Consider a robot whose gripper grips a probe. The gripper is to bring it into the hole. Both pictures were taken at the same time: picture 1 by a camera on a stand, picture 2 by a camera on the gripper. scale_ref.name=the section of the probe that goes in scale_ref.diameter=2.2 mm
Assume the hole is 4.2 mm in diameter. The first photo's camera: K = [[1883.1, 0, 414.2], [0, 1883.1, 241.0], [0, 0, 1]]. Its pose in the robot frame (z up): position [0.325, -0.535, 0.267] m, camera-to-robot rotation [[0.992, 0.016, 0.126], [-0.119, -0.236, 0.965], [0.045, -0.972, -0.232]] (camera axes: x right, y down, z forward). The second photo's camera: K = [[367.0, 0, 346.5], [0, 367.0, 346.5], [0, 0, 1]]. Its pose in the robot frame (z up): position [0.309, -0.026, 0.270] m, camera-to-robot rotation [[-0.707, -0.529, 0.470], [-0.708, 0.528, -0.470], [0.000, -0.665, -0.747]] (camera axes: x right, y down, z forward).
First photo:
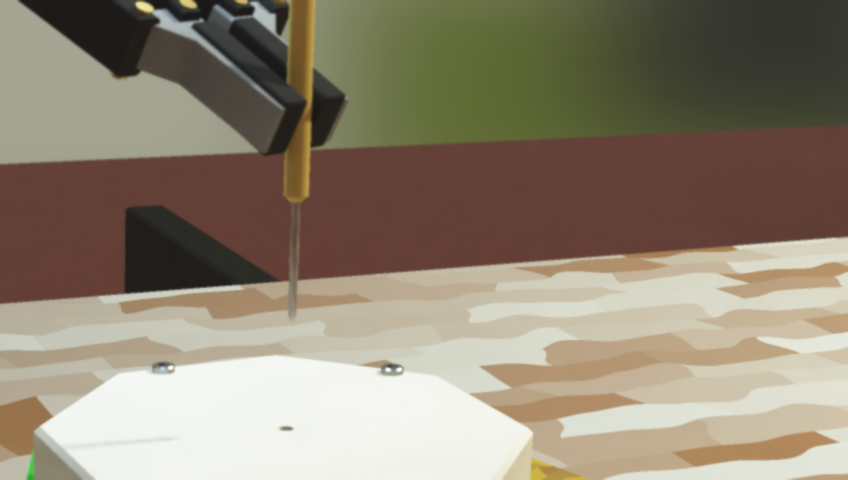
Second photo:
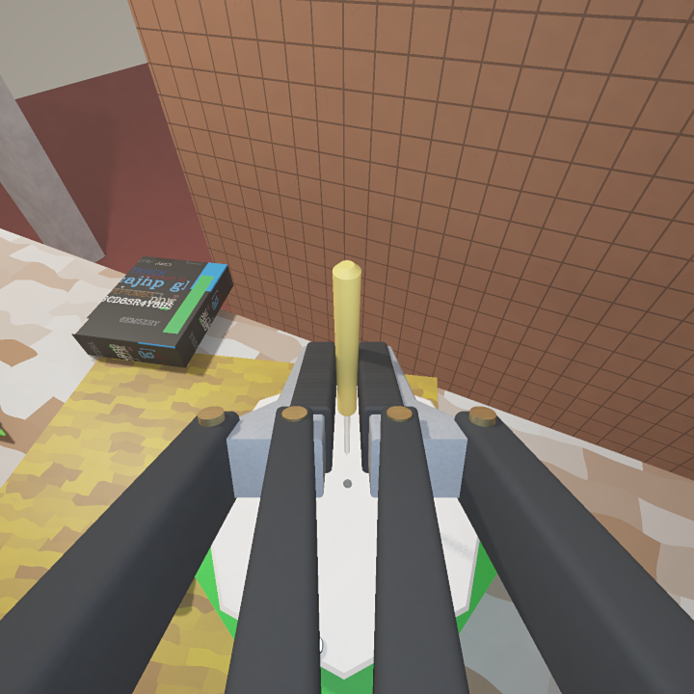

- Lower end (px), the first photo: (291, 326)
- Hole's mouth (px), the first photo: (286, 428)
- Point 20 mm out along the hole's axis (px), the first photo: (288, 354)
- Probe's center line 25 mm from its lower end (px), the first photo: (294, 230)
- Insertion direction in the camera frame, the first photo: [-0.04, 0.97, 0.23]
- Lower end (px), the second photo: (347, 454)
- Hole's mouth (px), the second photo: (347, 483)
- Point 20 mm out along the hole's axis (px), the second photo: (347, 464)
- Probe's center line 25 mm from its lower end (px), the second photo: (347, 422)
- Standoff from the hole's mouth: 27.7 mm
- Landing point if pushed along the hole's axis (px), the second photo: (347, 482)
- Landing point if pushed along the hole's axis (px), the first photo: (288, 428)

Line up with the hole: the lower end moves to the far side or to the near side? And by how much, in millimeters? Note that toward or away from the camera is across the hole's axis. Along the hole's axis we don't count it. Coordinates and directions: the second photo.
0.7 mm to the near side
